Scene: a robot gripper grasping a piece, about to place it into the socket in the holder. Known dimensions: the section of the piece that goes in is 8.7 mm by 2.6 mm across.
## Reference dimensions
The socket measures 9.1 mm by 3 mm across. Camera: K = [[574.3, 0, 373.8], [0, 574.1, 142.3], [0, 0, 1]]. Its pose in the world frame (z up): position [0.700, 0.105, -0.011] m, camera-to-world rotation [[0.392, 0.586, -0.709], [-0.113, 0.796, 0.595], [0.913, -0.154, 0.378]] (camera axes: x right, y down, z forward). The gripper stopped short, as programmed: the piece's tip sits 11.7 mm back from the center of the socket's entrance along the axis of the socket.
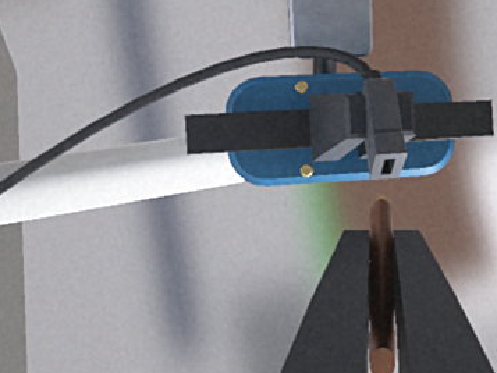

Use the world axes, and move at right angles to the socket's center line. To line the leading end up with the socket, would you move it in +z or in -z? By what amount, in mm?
+z, 4.6 mm
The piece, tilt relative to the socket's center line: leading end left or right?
Right
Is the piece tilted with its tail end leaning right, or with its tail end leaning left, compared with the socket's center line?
Left
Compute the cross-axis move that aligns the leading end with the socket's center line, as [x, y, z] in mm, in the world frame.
[-0.7, 3.8, 4.6]
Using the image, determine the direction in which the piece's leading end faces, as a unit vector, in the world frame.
[-0.91, -0.17, 0.37]
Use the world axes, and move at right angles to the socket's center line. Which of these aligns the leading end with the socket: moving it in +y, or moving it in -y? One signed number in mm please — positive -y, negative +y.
-3.8
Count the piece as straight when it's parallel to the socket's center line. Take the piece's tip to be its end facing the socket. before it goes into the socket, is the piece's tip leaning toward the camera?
no
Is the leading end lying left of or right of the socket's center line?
Left
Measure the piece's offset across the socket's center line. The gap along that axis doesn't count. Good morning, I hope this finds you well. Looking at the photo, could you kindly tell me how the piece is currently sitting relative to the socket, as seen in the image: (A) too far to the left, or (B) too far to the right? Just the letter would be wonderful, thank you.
A
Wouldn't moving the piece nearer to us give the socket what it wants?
No
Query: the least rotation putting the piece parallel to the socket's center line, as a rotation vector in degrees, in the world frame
[7, -9, 12]
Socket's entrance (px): (387, 166)
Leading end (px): (381, 202)
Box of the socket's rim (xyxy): [380, 158, 396, 175]
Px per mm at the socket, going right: 3.8
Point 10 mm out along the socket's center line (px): (393, 201)
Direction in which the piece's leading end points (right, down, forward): [0.00, -0.73, 0.69]
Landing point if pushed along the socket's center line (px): (374, 160)
